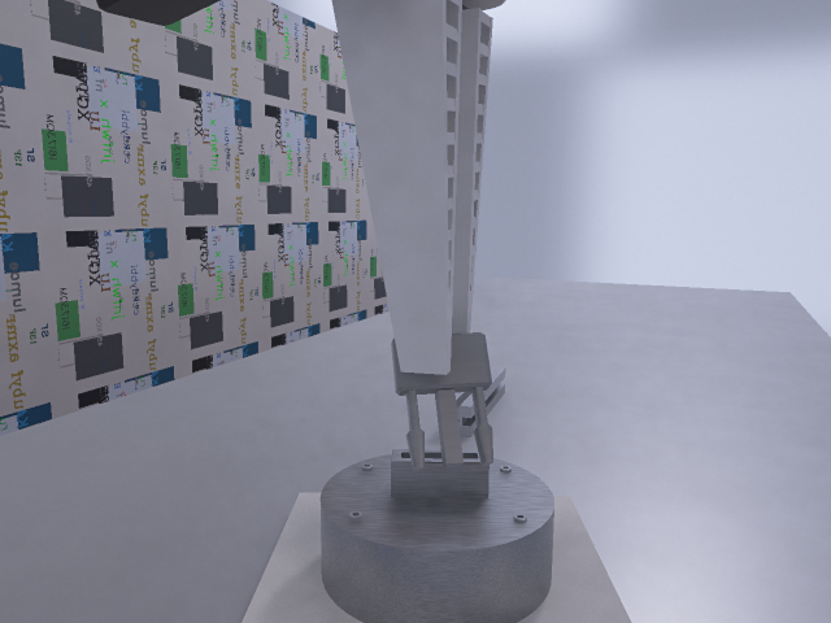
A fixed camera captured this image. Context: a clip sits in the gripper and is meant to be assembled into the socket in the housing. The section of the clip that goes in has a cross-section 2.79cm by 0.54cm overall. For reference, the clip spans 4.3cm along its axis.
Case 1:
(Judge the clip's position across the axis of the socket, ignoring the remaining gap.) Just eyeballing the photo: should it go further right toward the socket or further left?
It should go further left.
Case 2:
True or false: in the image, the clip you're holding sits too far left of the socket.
False
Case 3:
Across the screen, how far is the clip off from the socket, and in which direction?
4.7 mm to the right
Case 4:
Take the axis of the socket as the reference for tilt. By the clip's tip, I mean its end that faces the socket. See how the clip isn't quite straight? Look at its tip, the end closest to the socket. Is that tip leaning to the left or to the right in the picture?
Right
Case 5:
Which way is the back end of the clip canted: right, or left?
It's canted left.
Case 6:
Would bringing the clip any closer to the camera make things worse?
Yes
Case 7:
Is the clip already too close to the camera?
Yes
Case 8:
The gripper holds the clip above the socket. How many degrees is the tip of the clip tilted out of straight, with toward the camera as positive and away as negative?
+30°
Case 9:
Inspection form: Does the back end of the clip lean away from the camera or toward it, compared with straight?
The back end leans 30° away from the camera.
